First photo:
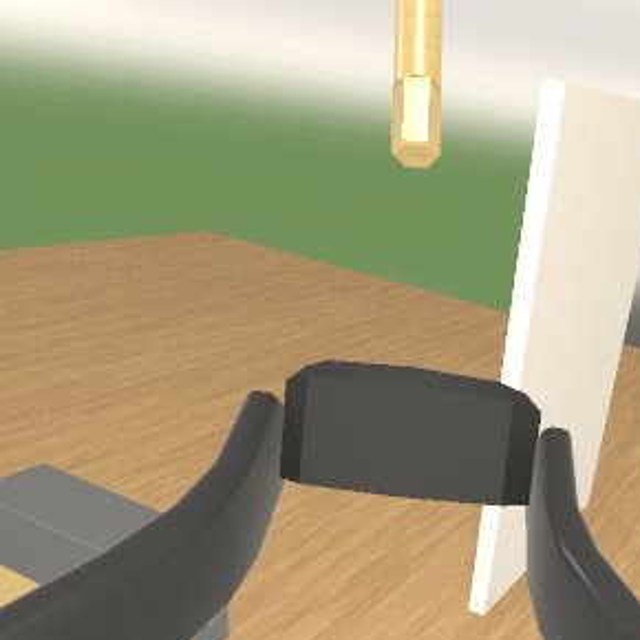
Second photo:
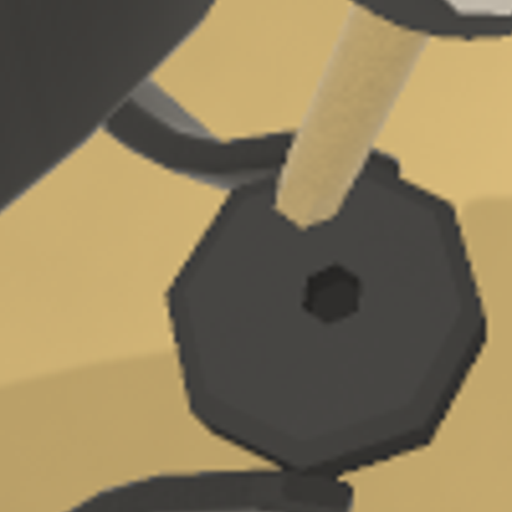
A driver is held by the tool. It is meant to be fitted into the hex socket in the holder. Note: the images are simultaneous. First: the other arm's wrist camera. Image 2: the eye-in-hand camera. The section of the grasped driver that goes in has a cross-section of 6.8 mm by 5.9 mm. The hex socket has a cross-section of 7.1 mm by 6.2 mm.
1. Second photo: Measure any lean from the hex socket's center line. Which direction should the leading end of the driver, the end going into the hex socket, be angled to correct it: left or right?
right
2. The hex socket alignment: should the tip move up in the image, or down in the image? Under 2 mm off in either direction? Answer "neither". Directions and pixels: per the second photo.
Down
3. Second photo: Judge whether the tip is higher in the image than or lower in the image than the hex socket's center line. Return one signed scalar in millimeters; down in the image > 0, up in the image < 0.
-2.8
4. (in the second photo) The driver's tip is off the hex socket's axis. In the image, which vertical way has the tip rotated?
Down
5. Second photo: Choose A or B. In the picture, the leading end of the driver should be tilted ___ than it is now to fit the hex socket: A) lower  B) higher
B
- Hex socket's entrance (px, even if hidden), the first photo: (413,379)
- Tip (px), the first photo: (415,156)
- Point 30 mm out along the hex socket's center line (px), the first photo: (435,164)
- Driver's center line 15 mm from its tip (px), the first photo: (418,60)
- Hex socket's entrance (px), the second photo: (332,294)
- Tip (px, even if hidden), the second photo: (307,196)
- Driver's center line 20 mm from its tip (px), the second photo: (341,124)
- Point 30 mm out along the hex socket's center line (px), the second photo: (302,226)
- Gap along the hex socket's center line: 30.7 mm
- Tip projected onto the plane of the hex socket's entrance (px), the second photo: (336,269)
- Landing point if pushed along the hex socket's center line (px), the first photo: (393,377)
